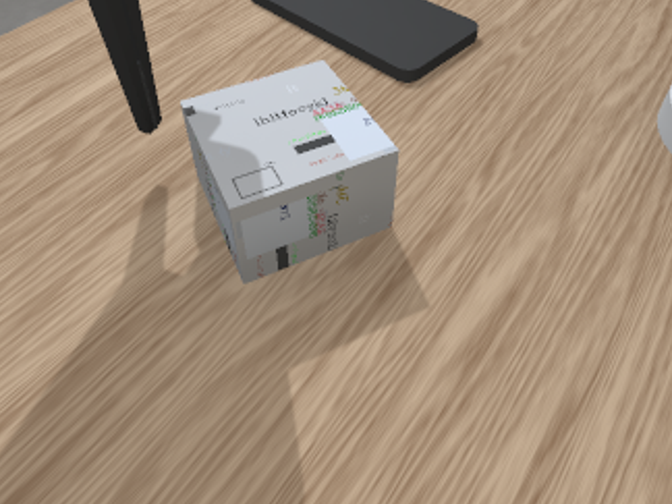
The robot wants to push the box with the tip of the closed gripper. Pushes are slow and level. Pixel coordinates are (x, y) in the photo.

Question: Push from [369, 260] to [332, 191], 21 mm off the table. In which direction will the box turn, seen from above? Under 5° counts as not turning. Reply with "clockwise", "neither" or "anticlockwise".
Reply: anticlockwise
